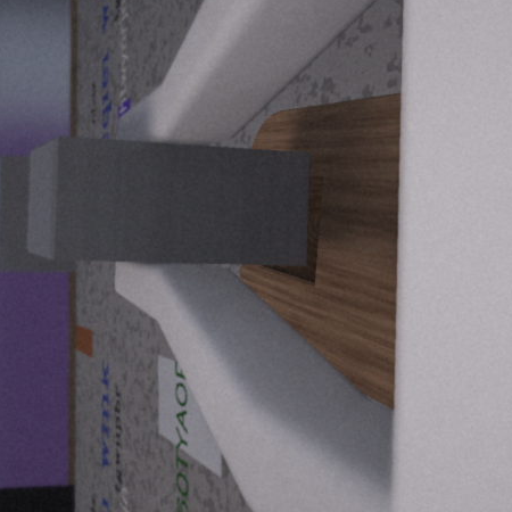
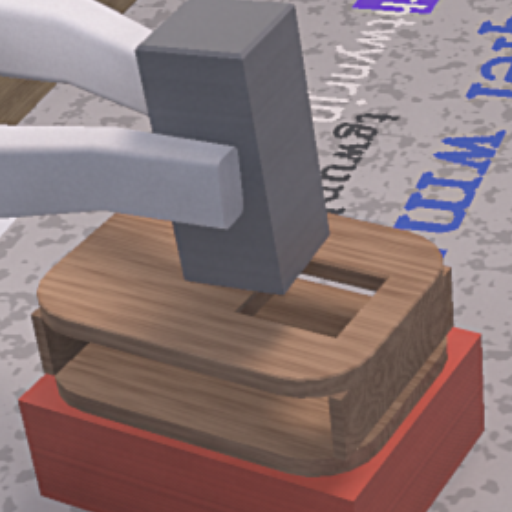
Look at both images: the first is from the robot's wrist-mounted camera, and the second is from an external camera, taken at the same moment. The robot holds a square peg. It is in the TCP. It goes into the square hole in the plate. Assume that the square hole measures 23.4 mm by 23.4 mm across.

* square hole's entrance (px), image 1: (287,226)
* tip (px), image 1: (277,209)
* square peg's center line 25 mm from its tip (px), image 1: (172,205)
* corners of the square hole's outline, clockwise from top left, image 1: (265,176), (321,178), (313,283), (259,265)
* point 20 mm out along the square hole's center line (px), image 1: (209,224)
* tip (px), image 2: (258,260)
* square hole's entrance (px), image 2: (313,293)
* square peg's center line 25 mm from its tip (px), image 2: (239,156)
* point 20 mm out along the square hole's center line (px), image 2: (305,213)
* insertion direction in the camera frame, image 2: [0.06, 0.81, 0.59]
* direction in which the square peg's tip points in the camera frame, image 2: [0.11, 0.81, 0.58]
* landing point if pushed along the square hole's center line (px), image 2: (263,294)
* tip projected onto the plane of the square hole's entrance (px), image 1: (314,210)
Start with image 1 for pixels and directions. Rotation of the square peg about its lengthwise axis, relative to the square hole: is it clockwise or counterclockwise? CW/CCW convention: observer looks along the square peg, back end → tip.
counterclockwise
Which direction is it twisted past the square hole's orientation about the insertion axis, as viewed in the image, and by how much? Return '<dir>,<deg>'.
counterclockwise,4.8
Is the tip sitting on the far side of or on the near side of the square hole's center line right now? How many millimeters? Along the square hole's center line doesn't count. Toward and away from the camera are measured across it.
10 mm to the near side
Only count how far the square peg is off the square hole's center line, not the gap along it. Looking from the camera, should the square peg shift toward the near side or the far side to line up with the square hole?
Far side
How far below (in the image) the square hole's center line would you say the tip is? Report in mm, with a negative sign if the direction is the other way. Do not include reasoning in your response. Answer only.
-4
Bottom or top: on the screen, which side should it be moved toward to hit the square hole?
bottom
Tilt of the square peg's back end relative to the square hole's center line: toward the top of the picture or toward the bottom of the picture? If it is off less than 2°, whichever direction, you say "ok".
ok
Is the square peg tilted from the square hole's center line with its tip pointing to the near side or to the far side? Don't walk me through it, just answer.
far side
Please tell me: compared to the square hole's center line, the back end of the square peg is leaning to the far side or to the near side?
near side
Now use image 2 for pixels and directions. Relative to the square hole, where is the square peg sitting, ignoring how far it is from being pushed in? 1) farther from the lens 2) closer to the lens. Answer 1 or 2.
1
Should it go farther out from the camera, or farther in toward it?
Farther in toward the camera, 2 mm.
